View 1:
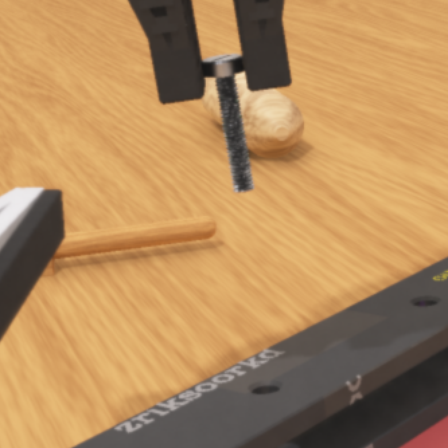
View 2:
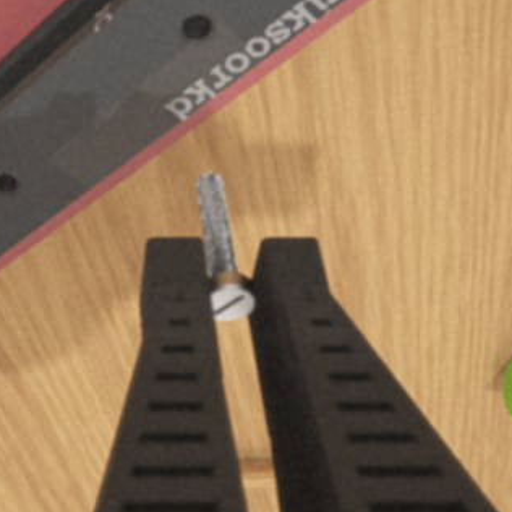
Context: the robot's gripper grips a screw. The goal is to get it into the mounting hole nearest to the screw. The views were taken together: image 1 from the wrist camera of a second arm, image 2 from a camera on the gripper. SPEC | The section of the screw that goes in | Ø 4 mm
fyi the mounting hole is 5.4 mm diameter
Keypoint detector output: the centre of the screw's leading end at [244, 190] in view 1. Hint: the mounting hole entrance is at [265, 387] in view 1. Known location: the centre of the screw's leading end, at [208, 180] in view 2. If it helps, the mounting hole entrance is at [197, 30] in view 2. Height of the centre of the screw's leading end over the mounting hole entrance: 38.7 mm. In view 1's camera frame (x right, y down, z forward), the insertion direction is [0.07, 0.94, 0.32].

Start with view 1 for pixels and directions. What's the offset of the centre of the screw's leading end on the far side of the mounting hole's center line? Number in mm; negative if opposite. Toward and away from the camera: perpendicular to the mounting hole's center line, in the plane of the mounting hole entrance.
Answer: +0.1
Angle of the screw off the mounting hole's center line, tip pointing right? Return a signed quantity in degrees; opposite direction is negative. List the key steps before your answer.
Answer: Tip at [244, 190]
20 mm back along its center line: [225, 81]
If it were straight, that would be at [231, 80]
The difference has a component of 6.0 px left
At about 5.69 px/mm, that's 6.0 / 5.69 = 1.1 mm
Its back end leans asin(1.1 / 20) = 3° that way, so its tip points right
So: +3
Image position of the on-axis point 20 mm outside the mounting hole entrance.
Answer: [254, 287]
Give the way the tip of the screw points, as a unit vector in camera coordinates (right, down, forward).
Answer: [0.12, 0.94, 0.32]
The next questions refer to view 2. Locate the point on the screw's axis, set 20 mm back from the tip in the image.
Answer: [224, 281]
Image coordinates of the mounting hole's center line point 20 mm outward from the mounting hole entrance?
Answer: [203, 101]
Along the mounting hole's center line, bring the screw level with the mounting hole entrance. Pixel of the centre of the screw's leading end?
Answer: [196, 30]
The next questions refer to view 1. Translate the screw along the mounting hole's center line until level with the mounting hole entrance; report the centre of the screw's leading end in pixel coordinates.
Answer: [266, 386]
